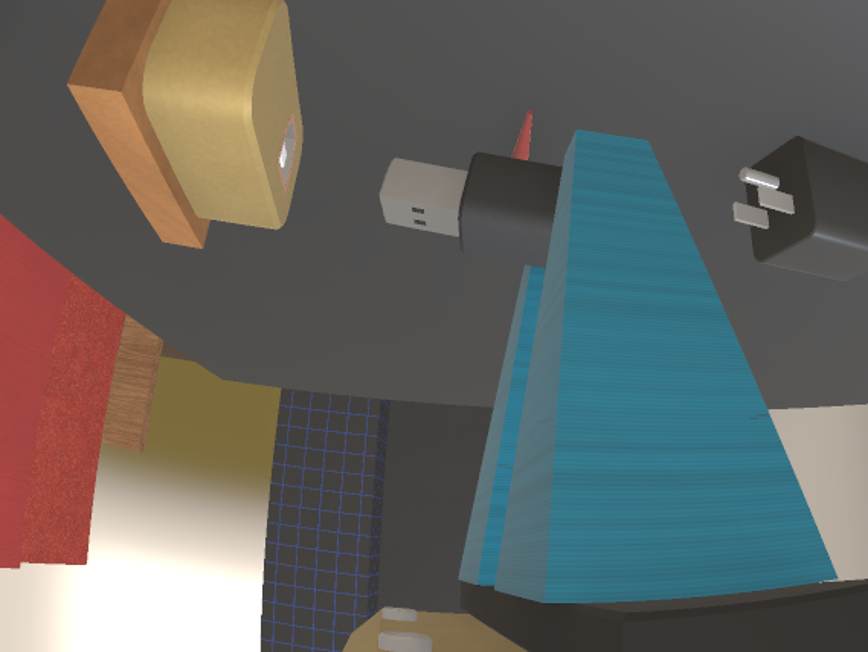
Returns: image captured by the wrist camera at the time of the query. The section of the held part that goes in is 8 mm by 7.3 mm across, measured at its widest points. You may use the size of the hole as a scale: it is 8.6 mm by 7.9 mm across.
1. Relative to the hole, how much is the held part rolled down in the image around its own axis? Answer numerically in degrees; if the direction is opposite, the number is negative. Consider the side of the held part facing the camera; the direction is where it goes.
-3
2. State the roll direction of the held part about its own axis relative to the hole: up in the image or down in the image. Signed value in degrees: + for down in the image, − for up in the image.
-3
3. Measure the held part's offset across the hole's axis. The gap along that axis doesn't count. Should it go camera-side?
No.
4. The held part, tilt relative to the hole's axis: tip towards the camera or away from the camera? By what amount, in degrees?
away, 11°
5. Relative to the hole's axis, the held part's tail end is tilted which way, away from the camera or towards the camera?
towards
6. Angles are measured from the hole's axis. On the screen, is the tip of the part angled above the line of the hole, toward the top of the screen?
Yes
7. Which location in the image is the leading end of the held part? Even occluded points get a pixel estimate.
(388, 188)
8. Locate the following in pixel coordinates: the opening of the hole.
(288, 151)
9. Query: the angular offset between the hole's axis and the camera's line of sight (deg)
79°
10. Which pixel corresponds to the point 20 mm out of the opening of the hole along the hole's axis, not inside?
(416, 169)
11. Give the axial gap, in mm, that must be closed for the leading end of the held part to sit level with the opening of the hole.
16.2 mm
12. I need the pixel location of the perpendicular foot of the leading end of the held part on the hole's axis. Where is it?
(391, 166)
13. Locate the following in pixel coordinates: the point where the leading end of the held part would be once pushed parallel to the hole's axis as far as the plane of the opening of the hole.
(282, 173)
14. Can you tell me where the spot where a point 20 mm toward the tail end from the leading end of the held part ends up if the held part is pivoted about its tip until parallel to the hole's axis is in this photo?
(520, 205)
